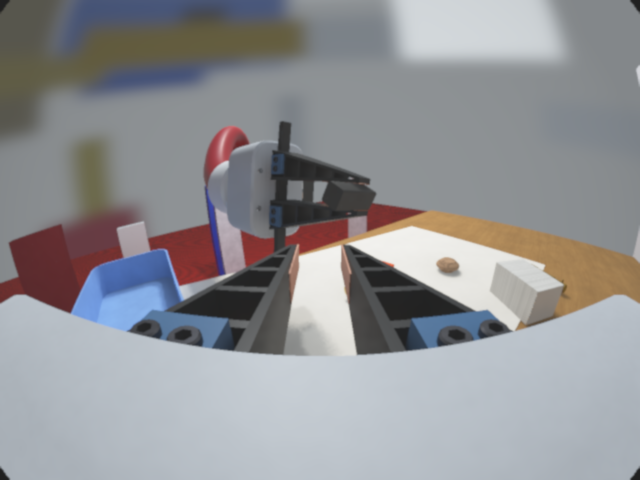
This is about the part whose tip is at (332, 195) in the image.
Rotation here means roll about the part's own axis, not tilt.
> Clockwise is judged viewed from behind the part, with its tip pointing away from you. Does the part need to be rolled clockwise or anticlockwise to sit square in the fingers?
clockwise

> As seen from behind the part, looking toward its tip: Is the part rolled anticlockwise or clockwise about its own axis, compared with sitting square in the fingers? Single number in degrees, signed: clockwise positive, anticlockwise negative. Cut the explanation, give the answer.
-24.4
